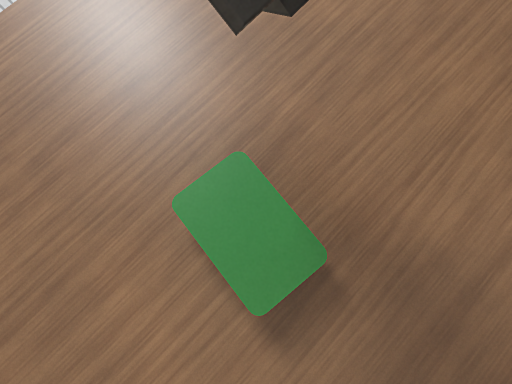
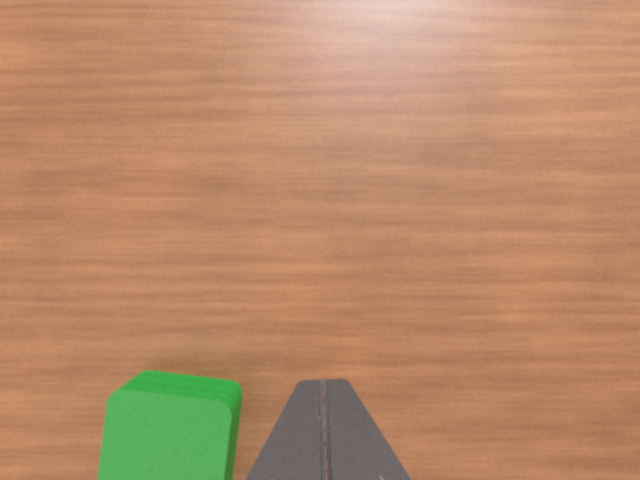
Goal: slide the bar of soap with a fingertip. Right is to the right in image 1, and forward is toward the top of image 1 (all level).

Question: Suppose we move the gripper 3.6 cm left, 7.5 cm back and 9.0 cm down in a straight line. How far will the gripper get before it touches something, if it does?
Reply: About 8.2 cm
